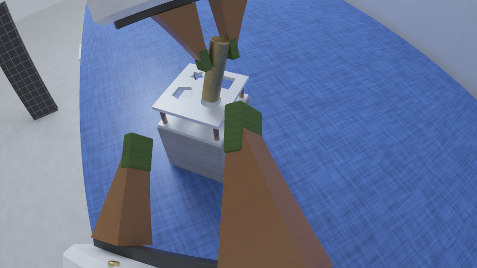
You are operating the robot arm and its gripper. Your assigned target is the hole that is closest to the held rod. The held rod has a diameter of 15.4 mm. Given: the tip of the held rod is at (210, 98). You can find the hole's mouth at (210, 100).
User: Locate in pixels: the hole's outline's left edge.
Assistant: (200, 101)
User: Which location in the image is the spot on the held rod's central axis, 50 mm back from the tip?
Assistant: (219, 44)
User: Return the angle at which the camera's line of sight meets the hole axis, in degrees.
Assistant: 47°
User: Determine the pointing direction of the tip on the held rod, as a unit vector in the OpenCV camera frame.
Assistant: [-0.19, 0.75, 0.63]
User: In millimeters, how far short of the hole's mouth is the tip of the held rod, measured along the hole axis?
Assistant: 7.2 mm
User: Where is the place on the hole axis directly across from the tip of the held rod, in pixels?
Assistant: (210, 94)
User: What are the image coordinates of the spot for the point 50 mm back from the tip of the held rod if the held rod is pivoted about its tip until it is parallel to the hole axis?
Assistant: (205, 48)
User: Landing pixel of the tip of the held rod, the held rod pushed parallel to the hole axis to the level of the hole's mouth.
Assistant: (211, 104)
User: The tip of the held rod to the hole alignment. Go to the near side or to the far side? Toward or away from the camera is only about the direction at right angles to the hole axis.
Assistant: far side
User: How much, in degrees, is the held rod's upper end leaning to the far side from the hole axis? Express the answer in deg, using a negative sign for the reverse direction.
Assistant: +8
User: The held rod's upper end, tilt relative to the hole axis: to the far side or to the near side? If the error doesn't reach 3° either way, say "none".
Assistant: far side
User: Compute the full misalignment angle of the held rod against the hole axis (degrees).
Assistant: 15°
